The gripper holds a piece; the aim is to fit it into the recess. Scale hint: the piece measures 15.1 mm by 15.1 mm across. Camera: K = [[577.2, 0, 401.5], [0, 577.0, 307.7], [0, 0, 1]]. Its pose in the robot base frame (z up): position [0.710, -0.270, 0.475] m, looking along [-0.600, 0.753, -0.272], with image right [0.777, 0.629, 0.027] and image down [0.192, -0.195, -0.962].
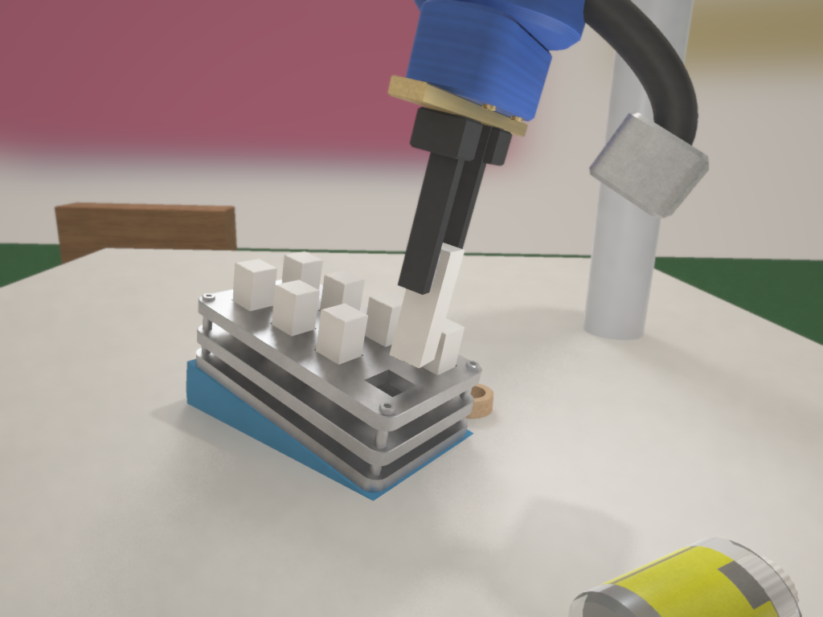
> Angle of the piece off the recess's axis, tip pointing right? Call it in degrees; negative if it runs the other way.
-3.2

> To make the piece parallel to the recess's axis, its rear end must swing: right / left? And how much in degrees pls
Left, 3.2 degrees

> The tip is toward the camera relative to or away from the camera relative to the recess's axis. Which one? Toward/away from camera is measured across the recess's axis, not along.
Away

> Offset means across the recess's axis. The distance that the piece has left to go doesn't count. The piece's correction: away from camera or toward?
Toward the camera.

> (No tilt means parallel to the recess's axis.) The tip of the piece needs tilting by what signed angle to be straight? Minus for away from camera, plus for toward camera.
-5.0°

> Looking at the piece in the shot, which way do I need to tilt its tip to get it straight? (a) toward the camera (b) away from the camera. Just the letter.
b

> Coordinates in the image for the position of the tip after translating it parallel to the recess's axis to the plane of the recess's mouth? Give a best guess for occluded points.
x=407, y=377

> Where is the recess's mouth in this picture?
x=390, y=382

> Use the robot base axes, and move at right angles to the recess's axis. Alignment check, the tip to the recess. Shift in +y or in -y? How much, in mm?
-y, 10 mm

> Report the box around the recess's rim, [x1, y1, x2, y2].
[363, 369, 416, 397]

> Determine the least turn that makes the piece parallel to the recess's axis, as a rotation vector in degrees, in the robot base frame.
[6, 0, -1]

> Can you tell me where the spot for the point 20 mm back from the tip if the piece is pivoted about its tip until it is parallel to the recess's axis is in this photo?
x=420, y=317

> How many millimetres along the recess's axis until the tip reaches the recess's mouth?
10 mm

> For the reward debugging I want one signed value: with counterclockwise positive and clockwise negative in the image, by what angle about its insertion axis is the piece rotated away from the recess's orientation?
10.2°

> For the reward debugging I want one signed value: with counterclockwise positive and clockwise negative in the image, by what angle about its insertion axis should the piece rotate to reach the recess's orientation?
-10.2°

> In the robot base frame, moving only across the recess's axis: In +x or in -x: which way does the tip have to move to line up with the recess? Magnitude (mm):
-x, 1 mm

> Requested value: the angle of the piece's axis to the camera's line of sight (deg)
68.1 degrees

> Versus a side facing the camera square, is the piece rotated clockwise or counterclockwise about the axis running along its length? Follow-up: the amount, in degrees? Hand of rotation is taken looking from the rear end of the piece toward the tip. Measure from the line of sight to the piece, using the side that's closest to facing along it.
Clockwise, 21.8 degrees

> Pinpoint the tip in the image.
x=411, y=357

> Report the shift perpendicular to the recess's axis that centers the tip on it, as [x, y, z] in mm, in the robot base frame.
[-1.4, -10.4, 0.3]

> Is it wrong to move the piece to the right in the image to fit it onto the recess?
Yes

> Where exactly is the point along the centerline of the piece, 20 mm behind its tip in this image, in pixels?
x=422, y=316

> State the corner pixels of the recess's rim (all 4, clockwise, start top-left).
x=363, y=380, x=388, y=369, x=416, y=385, x=392, y=397

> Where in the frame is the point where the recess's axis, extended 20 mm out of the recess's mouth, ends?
x=398, y=342
